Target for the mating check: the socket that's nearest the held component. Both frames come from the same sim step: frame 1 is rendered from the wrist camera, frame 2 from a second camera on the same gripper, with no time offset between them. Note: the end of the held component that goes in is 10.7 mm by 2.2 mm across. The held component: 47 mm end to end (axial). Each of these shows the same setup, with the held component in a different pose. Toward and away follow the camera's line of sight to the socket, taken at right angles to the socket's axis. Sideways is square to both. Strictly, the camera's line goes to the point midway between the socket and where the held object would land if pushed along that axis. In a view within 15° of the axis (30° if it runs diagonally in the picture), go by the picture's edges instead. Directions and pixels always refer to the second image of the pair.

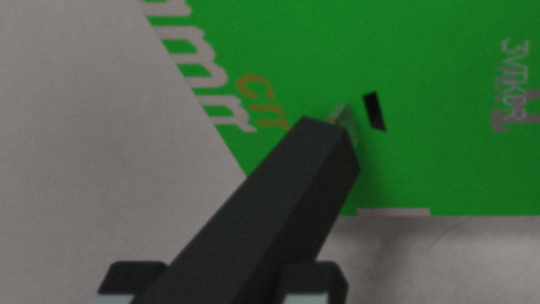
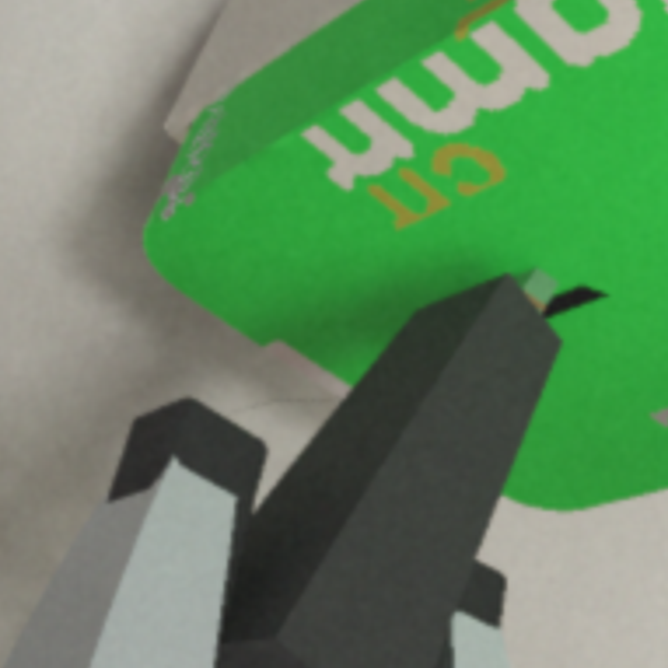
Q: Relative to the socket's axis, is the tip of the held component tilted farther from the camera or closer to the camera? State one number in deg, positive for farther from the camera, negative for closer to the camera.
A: 12
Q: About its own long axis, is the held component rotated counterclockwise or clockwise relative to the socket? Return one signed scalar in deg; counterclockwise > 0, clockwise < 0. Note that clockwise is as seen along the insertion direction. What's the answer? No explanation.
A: 0
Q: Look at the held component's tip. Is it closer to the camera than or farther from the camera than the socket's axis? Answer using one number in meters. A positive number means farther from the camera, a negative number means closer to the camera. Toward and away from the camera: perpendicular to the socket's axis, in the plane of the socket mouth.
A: -0.002

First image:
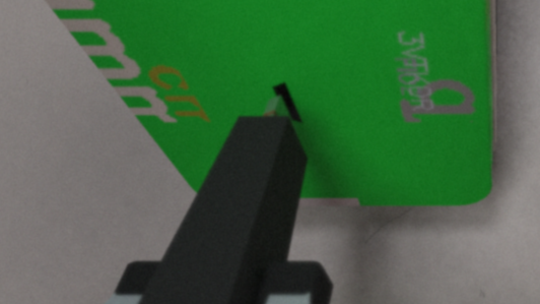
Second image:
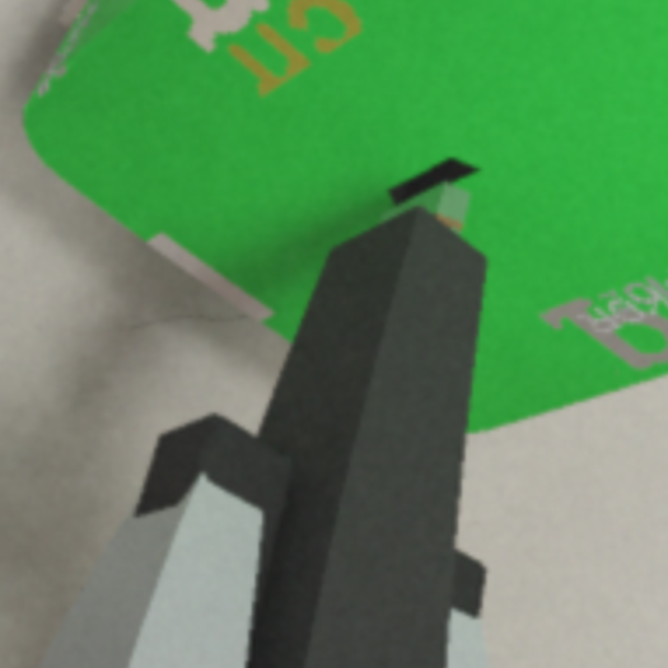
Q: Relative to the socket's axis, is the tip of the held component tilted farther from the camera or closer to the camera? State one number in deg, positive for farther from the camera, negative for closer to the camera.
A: 0
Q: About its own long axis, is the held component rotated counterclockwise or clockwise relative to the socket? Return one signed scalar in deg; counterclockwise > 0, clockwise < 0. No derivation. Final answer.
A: 0
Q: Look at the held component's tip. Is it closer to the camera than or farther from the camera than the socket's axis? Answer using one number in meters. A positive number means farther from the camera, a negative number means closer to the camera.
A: 0.000

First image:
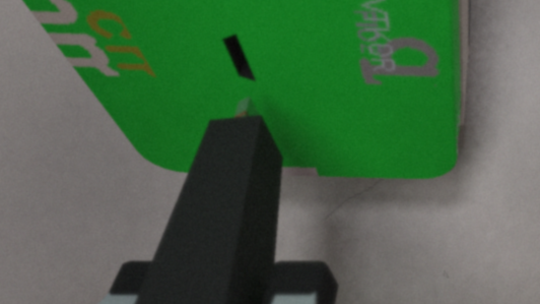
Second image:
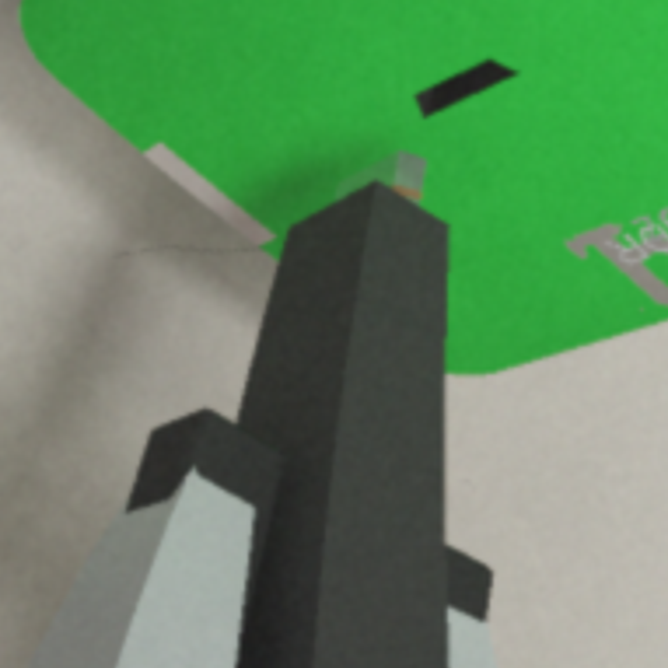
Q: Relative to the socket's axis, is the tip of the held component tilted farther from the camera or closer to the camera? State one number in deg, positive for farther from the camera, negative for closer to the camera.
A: -4
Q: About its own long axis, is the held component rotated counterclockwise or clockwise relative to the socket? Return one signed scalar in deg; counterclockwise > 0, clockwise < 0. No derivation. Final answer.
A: 3
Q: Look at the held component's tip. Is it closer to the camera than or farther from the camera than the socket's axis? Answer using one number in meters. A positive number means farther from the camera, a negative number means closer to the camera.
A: 0.009

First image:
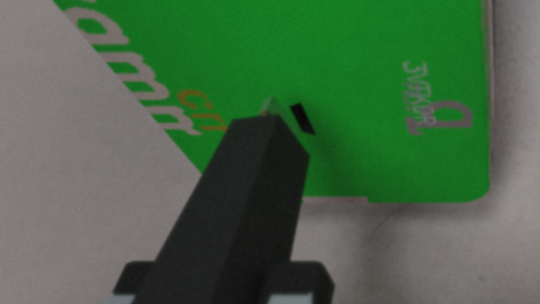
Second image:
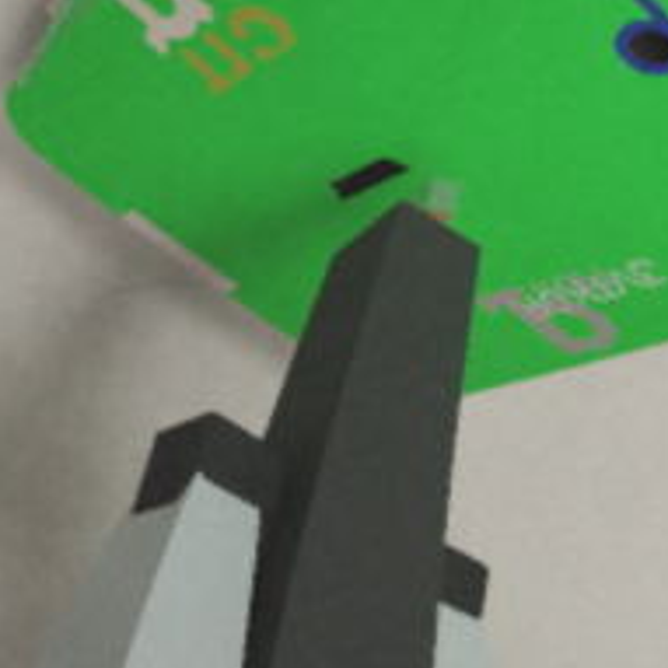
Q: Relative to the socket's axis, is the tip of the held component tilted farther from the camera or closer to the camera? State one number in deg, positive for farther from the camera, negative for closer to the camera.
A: 3
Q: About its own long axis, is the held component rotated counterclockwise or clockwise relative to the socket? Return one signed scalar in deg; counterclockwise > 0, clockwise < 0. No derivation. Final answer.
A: 10
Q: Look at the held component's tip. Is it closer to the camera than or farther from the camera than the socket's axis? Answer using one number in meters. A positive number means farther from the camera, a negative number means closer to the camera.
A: -0.009
